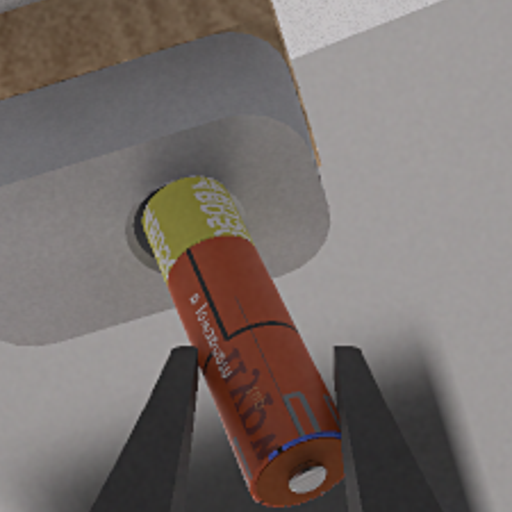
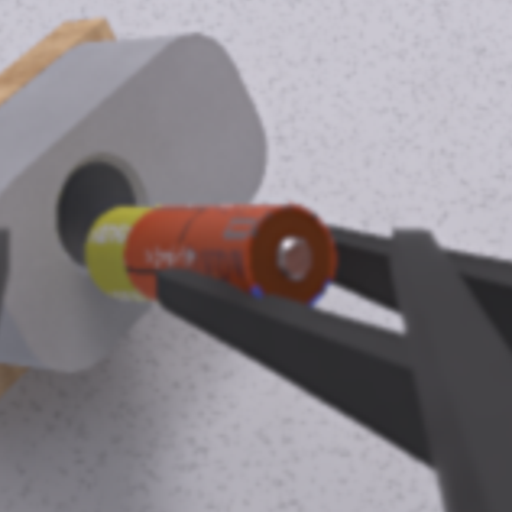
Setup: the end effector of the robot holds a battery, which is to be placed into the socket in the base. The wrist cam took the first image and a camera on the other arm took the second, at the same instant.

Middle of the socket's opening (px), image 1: [186, 229]
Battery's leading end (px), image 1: [185, 210]
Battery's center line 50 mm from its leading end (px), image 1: [305, 472]
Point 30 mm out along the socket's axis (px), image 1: [197, 360]
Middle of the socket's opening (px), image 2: [103, 215]
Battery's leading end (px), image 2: [125, 252]
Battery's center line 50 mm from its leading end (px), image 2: [291, 258]
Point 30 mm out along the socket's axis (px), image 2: [236, 219]
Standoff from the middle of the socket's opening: 3.1 mm
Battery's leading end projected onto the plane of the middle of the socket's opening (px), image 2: [112, 252]
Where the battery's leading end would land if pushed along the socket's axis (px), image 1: [184, 198]

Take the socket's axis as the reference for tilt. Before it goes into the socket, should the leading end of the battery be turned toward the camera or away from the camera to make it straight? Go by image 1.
away

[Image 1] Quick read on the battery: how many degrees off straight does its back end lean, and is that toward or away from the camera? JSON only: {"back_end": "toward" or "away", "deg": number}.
{"back_end": "away", "deg": 7}

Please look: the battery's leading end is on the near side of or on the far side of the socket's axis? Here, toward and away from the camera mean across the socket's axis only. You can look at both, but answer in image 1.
Near side

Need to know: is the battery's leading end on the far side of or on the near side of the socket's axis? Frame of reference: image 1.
Near side

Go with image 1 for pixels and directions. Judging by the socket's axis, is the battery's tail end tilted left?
No

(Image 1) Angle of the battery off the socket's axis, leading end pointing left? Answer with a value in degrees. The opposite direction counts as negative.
+14
